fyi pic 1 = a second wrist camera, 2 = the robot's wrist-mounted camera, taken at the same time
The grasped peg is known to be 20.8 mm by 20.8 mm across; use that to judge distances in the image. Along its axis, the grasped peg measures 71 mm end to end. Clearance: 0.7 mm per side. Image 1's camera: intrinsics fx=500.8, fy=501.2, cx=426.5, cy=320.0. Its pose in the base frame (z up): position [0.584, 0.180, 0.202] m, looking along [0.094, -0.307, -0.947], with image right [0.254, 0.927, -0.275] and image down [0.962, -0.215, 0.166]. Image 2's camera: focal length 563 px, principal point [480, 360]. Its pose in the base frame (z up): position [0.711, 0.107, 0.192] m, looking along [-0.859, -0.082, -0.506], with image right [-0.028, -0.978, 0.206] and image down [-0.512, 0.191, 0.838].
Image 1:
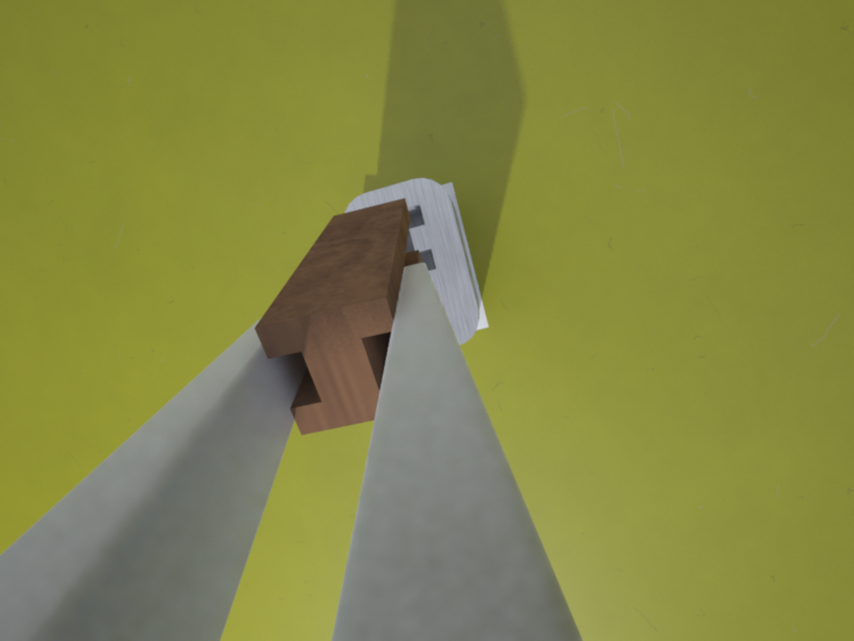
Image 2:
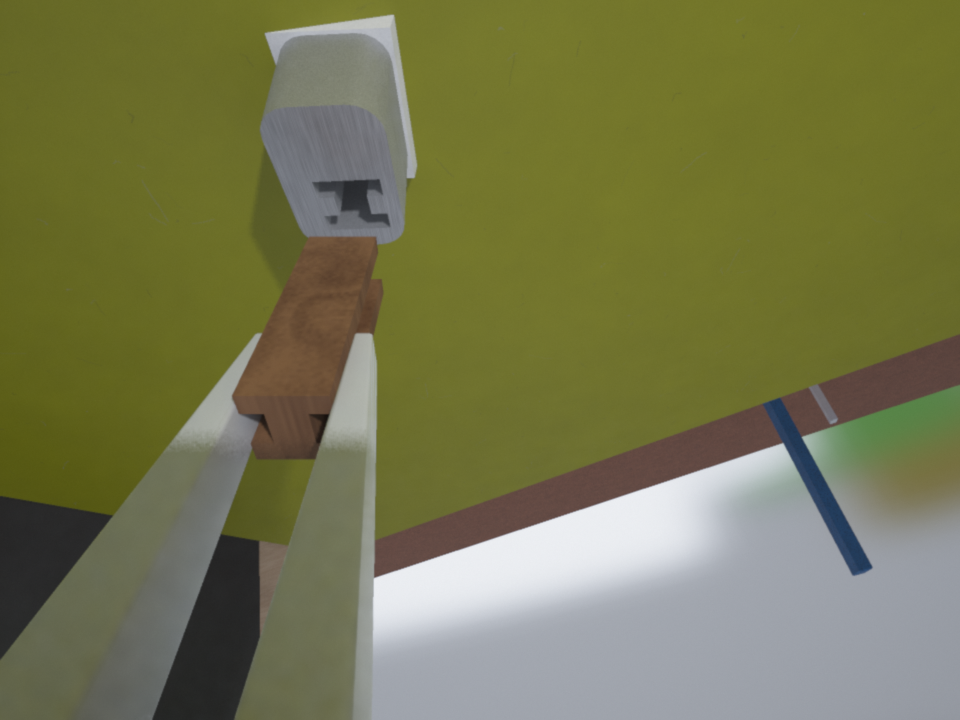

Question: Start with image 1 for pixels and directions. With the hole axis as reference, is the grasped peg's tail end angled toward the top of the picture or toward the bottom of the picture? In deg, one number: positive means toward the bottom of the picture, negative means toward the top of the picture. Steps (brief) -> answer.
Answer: Tip at [379, 242]
50 mm back along its center line: [357, 315]
If it were straight, that would be at [325, 234]
The difference has a component of 81.4 px toward the bottom of the picture
At about 5.23 px/mm, that's 81.4 / 5.23 = 15.6 mm
Its tail end leans asin(15.6 / 50) = 18° that way, so its tip points toward the top of the picture
Answer: 18
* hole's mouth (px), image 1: [396, 245]
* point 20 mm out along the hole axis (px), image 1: [385, 243]
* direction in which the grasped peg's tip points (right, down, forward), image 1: [0.00, -0.43, 0.90]
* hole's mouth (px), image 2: [353, 205]
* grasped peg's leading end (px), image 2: [347, 265]
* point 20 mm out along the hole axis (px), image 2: [348, 249]
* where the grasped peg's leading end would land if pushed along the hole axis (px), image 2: [354, 206]
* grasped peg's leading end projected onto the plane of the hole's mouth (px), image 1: [395, 244]
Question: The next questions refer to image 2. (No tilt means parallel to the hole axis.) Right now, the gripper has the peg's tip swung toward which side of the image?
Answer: Right
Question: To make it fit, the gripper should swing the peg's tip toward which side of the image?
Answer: Left
